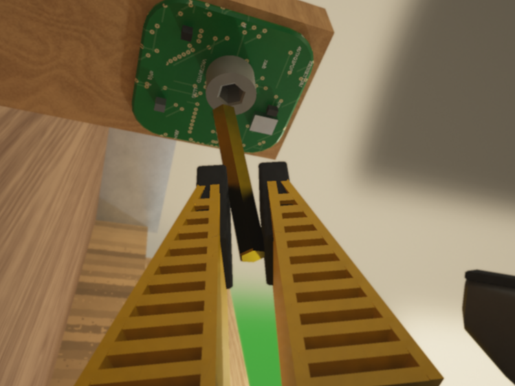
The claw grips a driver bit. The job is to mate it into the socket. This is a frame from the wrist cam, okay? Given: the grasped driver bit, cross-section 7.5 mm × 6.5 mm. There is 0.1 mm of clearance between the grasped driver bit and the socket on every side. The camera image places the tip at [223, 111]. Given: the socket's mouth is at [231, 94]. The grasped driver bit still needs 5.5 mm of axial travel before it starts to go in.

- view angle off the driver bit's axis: 46°

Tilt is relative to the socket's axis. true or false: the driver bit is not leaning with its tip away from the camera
true

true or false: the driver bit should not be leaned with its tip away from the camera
false

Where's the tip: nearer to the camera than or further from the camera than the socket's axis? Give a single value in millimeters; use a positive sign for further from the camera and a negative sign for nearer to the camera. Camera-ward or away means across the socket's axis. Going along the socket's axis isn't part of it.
2

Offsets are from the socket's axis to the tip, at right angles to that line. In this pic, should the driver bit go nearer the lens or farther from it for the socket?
Nearer

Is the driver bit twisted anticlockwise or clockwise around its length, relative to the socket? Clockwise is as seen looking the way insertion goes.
anticlockwise

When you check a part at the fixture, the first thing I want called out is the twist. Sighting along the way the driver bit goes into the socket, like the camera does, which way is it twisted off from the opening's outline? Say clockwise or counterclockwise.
counterclockwise
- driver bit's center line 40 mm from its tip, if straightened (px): [226, 209]
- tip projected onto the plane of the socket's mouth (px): [223, 101]
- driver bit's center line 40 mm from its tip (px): [246, 222]

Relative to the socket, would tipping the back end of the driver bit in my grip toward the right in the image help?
No

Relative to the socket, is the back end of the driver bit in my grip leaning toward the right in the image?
Yes
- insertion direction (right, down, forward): [-0.12, -0.73, 0.68]
